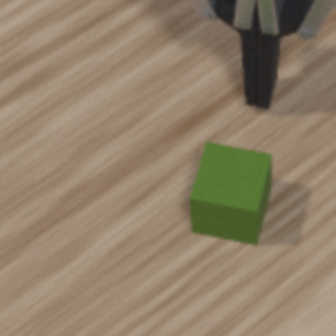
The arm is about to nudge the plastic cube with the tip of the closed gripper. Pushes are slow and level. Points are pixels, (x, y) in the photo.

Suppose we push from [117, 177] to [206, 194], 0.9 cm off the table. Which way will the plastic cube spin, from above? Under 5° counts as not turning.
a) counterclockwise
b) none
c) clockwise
b

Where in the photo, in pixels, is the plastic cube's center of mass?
[231, 193]

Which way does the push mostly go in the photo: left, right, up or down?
right
